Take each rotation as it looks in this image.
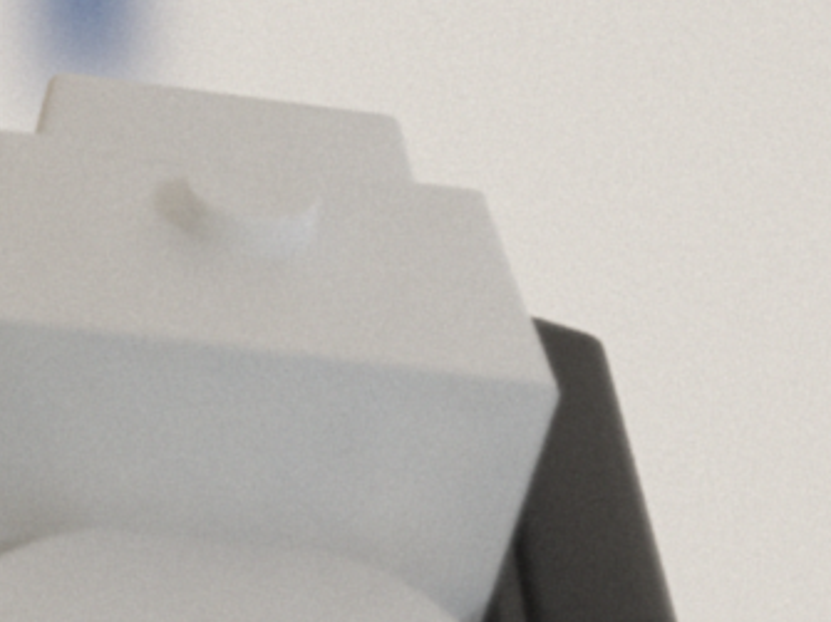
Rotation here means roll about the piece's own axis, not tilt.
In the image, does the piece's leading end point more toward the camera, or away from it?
away
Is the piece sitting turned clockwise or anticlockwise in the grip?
clockwise
